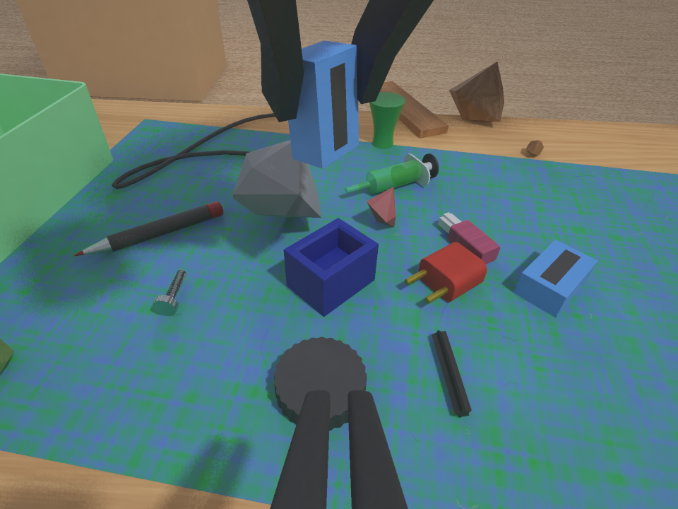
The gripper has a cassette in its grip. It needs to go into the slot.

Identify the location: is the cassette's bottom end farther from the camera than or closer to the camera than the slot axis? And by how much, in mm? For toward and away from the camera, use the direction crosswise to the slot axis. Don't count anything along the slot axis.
closer, 8.2 mm
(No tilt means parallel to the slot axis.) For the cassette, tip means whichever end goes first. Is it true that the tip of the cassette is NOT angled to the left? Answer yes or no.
yes
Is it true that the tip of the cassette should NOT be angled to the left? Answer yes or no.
no
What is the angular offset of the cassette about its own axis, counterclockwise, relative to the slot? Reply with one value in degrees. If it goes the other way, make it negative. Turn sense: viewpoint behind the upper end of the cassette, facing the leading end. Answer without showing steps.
+8
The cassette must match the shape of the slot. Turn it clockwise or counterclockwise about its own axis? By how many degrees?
clockwise, 8°
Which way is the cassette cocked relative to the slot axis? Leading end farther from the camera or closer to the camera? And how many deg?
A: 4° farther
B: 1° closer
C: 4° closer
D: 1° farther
C
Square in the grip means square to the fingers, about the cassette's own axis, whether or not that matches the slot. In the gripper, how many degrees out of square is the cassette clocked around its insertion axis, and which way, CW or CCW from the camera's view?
23° CCW
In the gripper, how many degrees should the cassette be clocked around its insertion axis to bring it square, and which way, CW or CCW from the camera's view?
23° CW
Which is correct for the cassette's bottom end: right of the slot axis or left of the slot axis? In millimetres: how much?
left, 3.4 mm
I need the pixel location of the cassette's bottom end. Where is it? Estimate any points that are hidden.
(326, 152)
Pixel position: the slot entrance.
(331, 246)
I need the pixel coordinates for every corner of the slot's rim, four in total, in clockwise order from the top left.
(298, 249), (338, 225), (364, 243), (324, 269)
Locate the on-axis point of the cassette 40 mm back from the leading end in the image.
(320, 68)
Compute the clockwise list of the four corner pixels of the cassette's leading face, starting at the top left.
(292, 159), (329, 137), (358, 145), (322, 169)
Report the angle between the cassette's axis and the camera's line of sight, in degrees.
64°
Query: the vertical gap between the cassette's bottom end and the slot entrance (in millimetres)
69.6 mm
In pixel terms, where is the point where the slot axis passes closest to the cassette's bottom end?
(333, 144)
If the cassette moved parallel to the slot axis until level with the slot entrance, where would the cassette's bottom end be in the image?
(326, 255)
